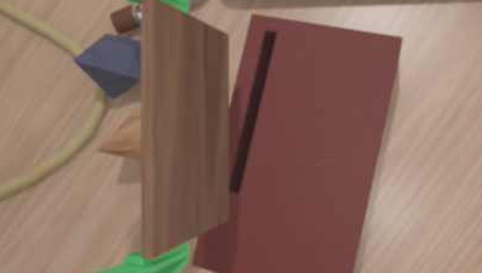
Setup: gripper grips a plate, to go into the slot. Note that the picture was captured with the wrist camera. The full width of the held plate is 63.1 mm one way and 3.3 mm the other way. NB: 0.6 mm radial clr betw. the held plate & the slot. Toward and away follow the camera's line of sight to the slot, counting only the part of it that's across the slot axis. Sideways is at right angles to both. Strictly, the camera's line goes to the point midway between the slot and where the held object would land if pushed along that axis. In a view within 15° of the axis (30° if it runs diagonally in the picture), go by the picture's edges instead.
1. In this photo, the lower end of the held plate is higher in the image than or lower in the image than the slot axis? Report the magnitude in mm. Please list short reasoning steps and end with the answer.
Leading end at (224, 127), slot at (252, 110)
Gap along the axis ≈ 23.7 mm
Pushed straight in, it lands at (242, 135)
Its miss has a component of 26.4 px toward the bottom of the picture
Scale that way ≈ 2.58 px/mm
Offset = 26.4 / 2.58 = 10.2 mm
Answer: Lower, 10.2 mm
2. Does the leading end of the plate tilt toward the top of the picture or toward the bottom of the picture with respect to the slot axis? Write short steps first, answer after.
Leading end at (224, 127)
50 mm back along its center line: (153, 127)
If it were straight, that would be at (165, 100)
The difference has a component of 29.1 px toward the bottom of the picture
At about 4.06 px/mm, that's 29.1 / 4.06 = 7.2 mm
Its tail end leans asin(7.2 / 50) = 8° that way, so its leading end points toward the top of the picture
Answer: Up
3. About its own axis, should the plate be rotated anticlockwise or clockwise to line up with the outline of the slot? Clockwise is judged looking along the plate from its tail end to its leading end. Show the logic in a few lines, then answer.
Across its leading end, its midline runs from (224, 35) to (224, 219)
Matched to the slot, that would run from (241, 35) to (207, 216)
So it's rolled about 12° anticlockwise
Answer: Clockwise
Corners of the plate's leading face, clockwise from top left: (219, 35), (228, 34), (228, 220), (219, 219)
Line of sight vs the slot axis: 17°
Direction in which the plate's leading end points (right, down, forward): [0.29, 0.00, 0.96]
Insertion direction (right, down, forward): [0.23, 0.13, 0.96]
